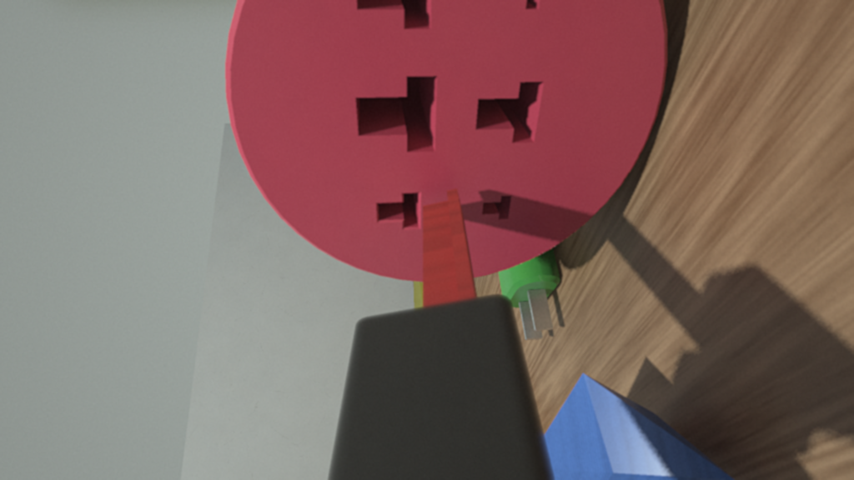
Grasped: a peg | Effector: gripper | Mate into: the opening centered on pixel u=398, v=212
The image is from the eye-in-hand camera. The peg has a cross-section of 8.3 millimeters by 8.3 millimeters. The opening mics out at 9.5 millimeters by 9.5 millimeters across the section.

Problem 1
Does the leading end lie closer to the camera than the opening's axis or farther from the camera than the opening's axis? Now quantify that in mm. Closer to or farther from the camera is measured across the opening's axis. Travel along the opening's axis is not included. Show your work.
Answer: Leading end at (442, 209), opening at (398, 212)
Gap along the axis ≈ 4.4 mm
Pushed straight in, it lands at (440, 198)
Its miss has a component of 6.2 px closer to the camera
Scale that way ≈ 3.64 px/mm
Offset = 6.2 / 3.64 = 1.7 mm
=> closer, 1.7 mm

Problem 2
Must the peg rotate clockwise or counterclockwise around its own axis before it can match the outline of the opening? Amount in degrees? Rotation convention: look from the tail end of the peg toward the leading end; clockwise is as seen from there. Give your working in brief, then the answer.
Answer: Across its leading end, its midline runs from (424, 212) to (460, 205)
Matched to the opening, that would run from (424, 208) to (461, 209)
So it's rolled about 14° counterclockwise
=> clockwise, 14 degrees

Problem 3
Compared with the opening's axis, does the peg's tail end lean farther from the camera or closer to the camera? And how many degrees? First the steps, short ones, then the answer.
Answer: Leading end at (442, 209)
30 mm back along its center line: (449, 286)
If it were straight, that would be at (465, 302)
The difference has a component of 17.2 px closer to the camera
At about 4.27 px/mm, that's 17.2 / 4.27 = 4.0 mm
Its tail end leans asin(4.0 / 30) = 8° that way, so its leading end points farther from the camera
=> closer, 8 degrees

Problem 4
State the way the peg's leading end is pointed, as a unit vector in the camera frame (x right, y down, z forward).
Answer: [-0.01, -0.49, 0.87]
